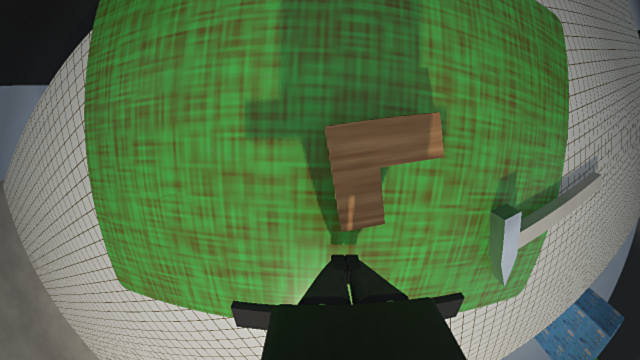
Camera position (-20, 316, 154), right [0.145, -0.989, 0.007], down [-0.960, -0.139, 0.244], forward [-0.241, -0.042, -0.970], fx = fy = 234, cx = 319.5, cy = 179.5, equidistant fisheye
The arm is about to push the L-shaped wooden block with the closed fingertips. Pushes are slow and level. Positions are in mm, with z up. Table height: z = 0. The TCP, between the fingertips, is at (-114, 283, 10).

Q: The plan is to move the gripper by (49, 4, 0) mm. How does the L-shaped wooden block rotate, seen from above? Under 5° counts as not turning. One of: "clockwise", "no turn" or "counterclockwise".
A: clockwise
